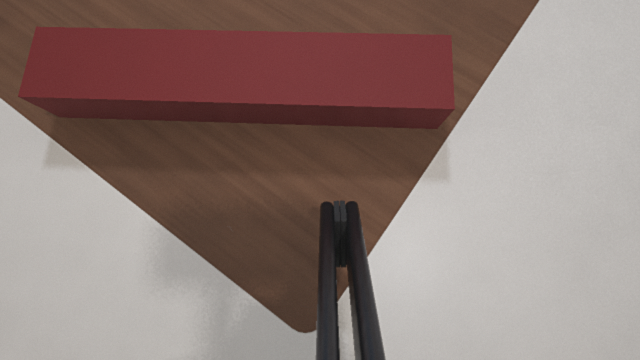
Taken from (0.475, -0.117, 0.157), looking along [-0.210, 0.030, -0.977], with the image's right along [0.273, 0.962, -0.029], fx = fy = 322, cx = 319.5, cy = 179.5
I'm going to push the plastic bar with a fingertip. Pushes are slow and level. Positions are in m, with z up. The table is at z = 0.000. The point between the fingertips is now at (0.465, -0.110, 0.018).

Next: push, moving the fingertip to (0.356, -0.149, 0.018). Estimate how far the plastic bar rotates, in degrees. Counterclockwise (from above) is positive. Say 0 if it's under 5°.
0

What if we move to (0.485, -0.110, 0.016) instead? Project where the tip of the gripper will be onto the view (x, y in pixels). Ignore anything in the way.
(352, 268)

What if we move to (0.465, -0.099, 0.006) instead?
(360, 219)
